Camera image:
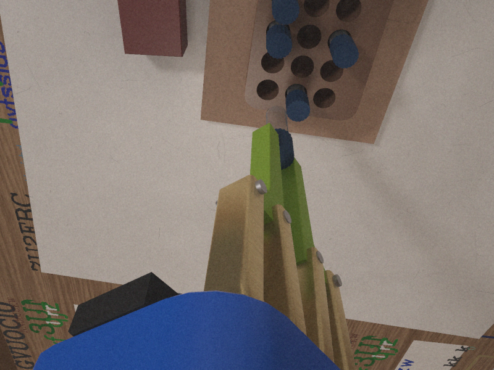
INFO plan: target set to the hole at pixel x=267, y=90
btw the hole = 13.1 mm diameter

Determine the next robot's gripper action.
Shift the held part 4.3 mm left and 4.7 mm to the far side. Then push it straight in.

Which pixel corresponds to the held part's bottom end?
(276, 114)

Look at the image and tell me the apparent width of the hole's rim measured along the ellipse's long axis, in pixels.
22

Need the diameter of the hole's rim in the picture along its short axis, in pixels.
21

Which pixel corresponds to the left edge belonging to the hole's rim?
(256, 90)

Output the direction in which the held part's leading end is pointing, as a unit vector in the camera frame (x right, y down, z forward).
[0.02, -0.63, 0.77]

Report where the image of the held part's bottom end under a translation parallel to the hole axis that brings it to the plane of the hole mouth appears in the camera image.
(275, 82)
